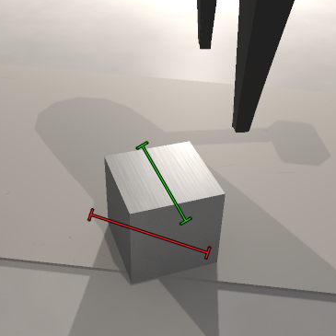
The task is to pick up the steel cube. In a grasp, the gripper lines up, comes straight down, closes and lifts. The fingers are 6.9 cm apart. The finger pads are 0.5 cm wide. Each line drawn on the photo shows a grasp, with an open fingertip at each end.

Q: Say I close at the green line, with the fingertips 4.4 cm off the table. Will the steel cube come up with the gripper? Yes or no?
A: Yes
